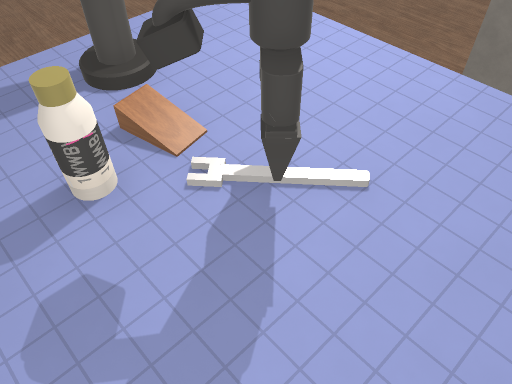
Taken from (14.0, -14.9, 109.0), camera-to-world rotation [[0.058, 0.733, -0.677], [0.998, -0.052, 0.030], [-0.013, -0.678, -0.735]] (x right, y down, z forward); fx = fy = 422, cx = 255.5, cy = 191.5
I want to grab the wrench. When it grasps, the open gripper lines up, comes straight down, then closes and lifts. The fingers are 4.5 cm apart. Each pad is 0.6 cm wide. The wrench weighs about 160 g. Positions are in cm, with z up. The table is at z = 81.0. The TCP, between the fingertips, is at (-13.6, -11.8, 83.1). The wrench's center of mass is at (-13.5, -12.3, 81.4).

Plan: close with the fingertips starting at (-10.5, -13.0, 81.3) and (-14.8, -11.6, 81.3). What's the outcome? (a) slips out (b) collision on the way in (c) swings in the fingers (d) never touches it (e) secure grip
e
